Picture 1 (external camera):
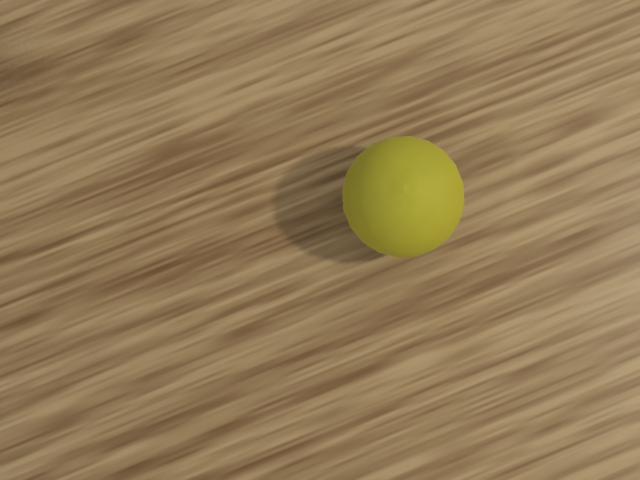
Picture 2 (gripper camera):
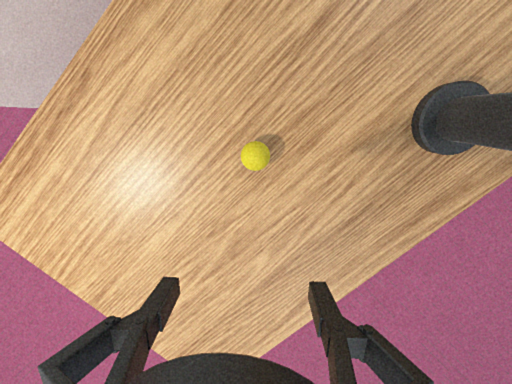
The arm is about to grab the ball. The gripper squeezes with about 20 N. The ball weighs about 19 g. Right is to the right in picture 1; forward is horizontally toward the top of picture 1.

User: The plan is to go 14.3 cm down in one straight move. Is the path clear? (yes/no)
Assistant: yes
